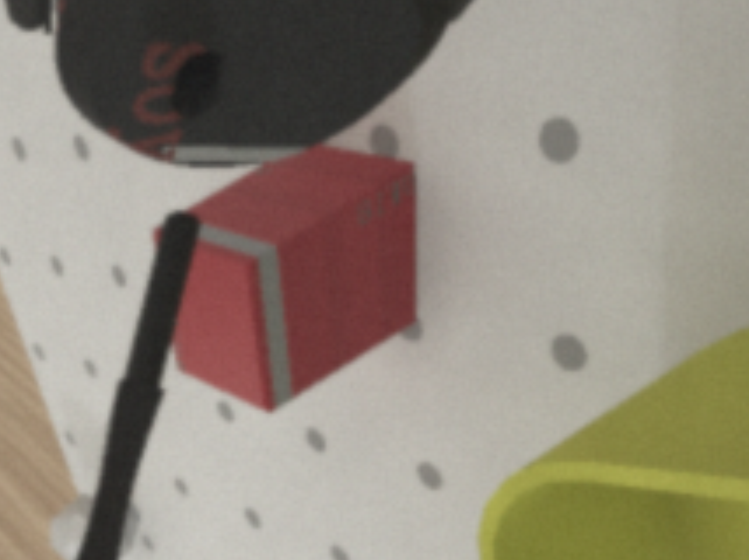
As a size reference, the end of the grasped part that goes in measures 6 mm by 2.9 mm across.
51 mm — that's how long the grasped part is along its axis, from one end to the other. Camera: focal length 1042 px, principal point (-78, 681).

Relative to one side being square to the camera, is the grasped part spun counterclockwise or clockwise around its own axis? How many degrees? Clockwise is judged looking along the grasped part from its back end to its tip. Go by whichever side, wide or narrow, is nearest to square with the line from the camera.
1° clockwise

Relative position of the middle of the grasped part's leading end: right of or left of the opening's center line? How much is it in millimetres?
1.5 mm left

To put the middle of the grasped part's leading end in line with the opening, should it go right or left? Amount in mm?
1.5 mm right

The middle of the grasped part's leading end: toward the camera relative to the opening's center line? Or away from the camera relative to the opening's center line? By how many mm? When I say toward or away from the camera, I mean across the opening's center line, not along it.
6.4 mm away

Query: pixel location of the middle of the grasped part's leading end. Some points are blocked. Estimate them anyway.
(179, 231)

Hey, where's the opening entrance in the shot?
(199, 85)

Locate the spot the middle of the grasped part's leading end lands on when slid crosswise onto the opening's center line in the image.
(199, 181)

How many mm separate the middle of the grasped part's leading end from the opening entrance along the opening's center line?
7.5 mm

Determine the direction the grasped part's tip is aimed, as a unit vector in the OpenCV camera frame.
[0.26, -0.96, 0.10]

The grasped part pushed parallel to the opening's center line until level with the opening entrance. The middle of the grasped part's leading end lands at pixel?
(179, 142)

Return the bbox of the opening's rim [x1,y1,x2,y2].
[169, 51, 231, 116]

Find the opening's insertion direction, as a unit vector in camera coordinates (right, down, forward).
[0.03, -0.99, 0.12]

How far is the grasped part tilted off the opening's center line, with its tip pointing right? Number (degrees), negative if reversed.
13
